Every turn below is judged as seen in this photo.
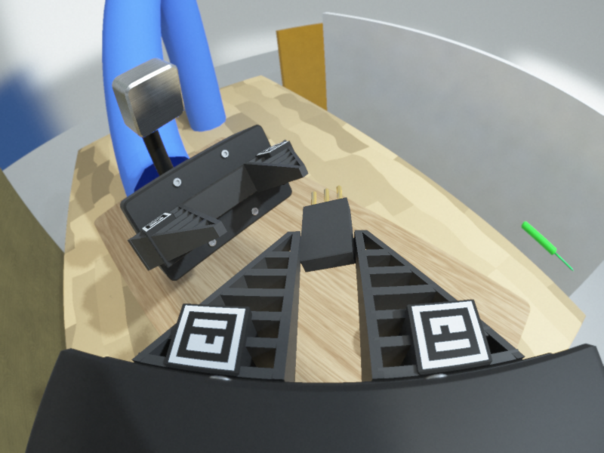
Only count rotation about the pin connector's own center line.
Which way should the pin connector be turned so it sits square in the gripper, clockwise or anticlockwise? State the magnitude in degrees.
Clockwise, 14 degrees
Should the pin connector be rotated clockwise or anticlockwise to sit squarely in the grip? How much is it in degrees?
Clockwise, 14 degrees
